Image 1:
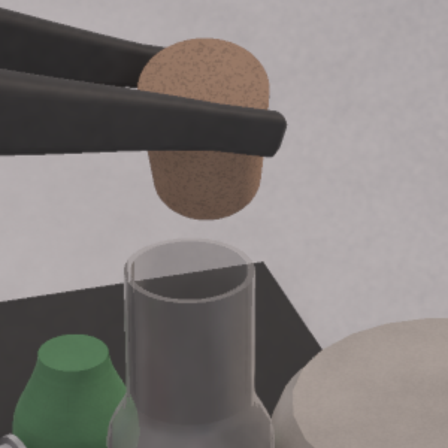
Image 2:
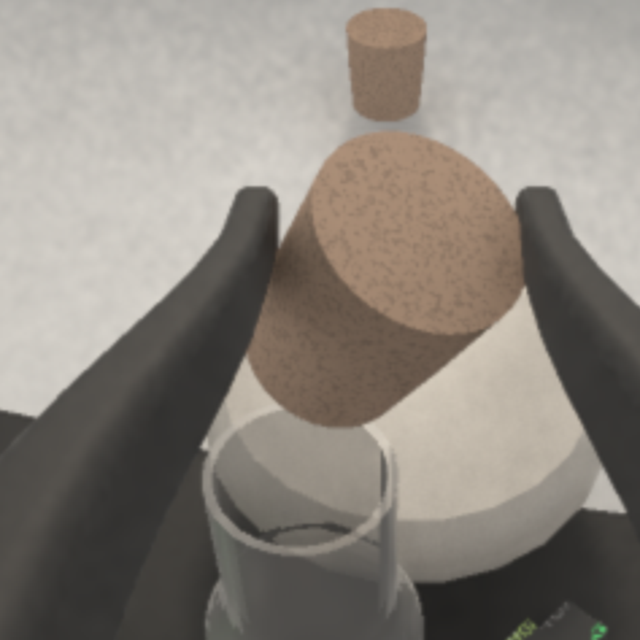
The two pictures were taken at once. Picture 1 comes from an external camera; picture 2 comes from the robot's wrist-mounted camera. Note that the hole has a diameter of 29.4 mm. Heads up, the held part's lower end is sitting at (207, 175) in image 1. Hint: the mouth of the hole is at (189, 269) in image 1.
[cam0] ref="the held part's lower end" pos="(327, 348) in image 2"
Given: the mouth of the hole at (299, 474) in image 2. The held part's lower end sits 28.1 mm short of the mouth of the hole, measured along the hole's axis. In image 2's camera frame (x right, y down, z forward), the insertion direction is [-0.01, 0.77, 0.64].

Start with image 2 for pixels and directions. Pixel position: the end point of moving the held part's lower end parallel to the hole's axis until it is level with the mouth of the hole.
(333, 464)

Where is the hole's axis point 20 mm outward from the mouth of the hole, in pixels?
(292, 394)

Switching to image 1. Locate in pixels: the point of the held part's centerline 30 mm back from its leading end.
(203, 99)

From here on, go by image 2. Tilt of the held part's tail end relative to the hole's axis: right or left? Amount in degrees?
Right, 21.8°

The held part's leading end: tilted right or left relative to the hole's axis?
Left

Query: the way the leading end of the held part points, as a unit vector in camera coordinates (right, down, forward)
[-0.41, 0.53, 0.74]

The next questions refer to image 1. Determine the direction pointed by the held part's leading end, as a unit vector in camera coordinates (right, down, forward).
[0.05, 0.60, 0.80]

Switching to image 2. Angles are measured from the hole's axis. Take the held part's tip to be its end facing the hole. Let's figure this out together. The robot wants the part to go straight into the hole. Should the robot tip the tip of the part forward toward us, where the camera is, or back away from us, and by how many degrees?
Forward toward us, 17.0 degrees.

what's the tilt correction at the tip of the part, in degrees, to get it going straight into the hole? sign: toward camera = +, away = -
+17.0°

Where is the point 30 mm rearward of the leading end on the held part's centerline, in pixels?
(410, 244)

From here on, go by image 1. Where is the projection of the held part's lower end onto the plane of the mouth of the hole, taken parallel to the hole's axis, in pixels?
(207, 277)

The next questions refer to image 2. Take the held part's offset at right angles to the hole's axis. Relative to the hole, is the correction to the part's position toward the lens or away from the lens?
Toward the lens

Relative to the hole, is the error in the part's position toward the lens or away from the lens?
Away from the lens
